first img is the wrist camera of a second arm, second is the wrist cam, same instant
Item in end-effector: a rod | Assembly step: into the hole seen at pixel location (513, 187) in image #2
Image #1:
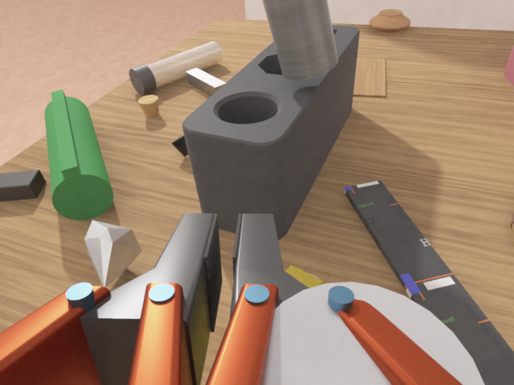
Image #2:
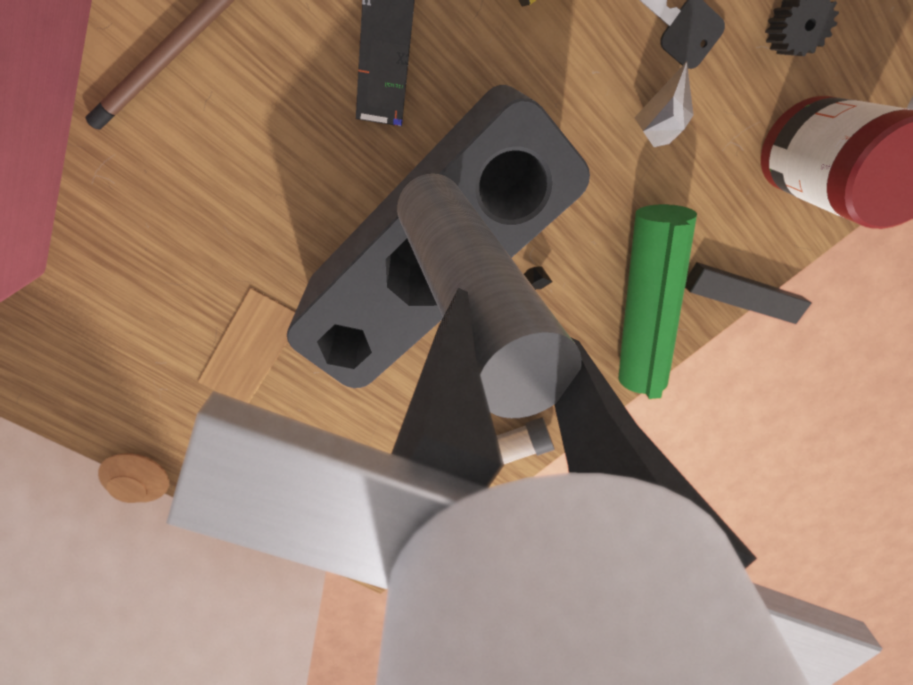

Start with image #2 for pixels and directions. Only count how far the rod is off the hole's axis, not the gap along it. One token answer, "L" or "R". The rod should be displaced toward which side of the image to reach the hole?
R

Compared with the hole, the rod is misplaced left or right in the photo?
Left

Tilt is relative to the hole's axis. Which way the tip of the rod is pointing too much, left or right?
It points too much to the left.

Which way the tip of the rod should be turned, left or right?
It should be turned to the right.

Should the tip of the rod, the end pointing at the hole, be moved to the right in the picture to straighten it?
Yes

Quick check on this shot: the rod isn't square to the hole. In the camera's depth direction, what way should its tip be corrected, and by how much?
Away from the camera, 10°

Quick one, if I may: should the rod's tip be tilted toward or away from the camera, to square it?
Away
